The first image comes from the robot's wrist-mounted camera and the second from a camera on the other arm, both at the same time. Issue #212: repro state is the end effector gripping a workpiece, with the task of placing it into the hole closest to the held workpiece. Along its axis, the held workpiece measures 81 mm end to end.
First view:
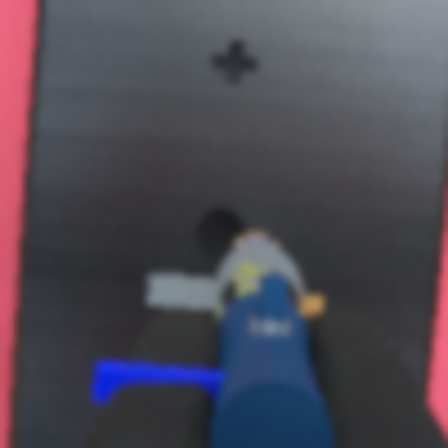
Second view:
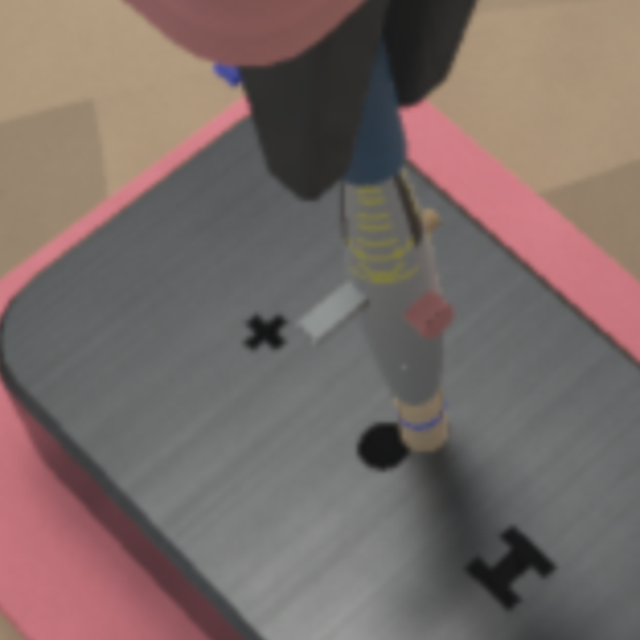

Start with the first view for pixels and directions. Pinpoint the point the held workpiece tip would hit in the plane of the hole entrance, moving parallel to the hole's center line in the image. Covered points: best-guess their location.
[254, 253]

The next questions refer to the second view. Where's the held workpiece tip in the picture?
[425, 431]

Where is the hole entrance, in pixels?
[384, 446]

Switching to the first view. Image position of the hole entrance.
[221, 233]

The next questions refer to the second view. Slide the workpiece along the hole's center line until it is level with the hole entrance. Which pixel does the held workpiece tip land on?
[425, 432]

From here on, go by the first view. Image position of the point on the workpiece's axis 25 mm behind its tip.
[258, 288]

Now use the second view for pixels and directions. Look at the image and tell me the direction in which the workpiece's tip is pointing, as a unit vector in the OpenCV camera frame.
[0.01, 0.63, 0.78]

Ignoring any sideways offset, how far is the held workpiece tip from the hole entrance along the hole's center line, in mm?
0 mm

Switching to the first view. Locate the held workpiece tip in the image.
[254, 253]

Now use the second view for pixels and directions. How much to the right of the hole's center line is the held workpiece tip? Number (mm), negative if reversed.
4

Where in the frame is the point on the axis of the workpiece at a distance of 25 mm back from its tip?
[397, 298]

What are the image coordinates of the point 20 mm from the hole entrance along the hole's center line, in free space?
[357, 342]

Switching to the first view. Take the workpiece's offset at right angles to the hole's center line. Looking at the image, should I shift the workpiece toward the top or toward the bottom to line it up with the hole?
Shift it toward the top of the image.

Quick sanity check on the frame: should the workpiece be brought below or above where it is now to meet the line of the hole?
Above
